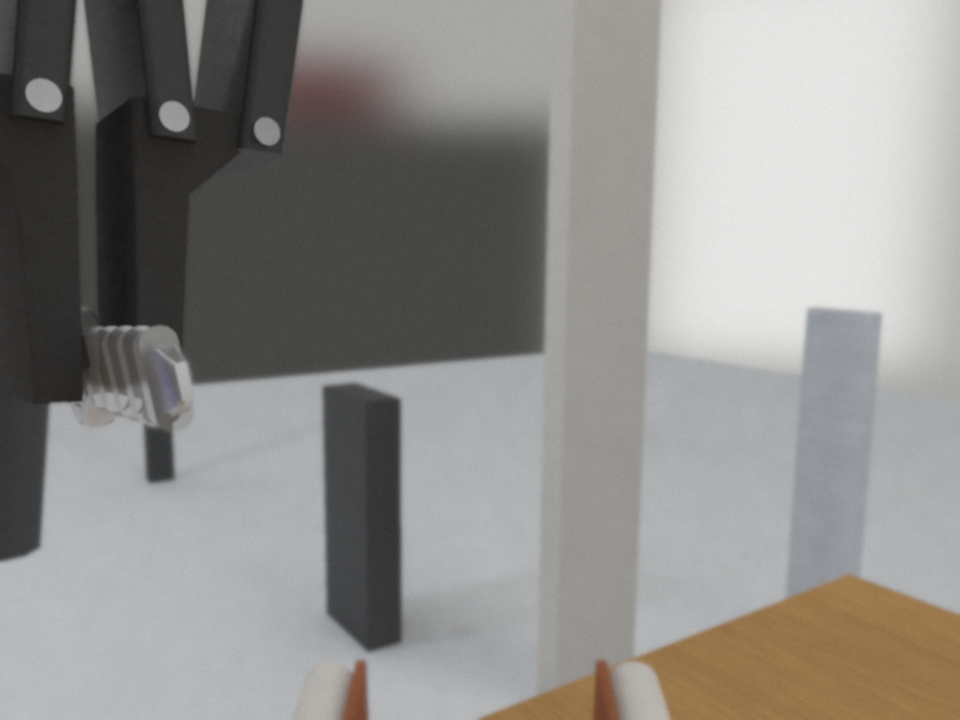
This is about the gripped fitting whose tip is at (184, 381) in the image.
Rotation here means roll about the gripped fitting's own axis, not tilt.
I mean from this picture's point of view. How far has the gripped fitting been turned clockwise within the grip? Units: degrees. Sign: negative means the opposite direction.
-11
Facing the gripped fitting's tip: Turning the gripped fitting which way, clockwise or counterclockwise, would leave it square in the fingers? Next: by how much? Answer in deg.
11° clockwise
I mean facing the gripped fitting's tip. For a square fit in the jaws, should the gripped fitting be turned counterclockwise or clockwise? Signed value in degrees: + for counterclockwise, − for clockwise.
-11
